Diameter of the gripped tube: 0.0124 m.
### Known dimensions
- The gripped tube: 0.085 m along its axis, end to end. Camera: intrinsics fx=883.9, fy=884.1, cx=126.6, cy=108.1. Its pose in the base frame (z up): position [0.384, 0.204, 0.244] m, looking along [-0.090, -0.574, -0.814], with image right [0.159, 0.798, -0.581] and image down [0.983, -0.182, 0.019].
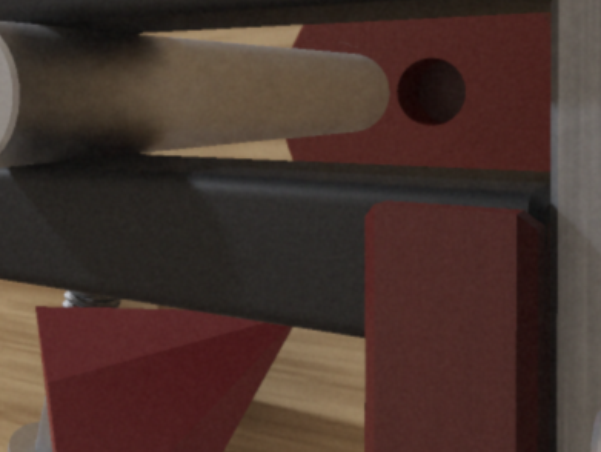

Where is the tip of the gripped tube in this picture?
[351, 92]

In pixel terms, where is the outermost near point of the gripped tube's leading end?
[389, 92]

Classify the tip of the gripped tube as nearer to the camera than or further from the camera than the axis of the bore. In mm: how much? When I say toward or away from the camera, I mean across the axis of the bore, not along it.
nearer, 0.1 mm

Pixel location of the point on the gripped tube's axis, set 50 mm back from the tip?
[186, 93]

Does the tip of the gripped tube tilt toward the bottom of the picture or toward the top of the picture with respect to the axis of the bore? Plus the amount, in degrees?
0 deg

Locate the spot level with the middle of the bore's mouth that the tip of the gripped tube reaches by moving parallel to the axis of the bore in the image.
[430, 91]

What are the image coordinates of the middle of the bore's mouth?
[430, 91]

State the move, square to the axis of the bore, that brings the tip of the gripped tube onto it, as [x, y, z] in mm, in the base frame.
[0.0, -0.1, 0.0]

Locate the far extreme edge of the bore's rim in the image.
[396, 92]

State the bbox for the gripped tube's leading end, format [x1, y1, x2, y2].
[314, 54, 389, 131]

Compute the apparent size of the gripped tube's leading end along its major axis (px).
78 px

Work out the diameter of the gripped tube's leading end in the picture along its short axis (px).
74 px

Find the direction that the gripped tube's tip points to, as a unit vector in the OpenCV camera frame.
[0.58, -0.02, 0.81]

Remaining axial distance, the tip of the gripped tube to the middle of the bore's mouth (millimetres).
42.2 mm

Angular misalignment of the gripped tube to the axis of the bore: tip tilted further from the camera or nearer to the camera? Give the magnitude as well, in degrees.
0 deg

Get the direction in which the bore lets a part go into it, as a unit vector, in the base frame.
[0.00, 0.00, -1.00]

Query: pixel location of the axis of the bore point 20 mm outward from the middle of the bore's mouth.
[397, 92]

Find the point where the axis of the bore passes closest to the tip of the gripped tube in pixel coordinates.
[350, 92]

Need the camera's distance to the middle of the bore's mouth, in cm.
18.5 cm
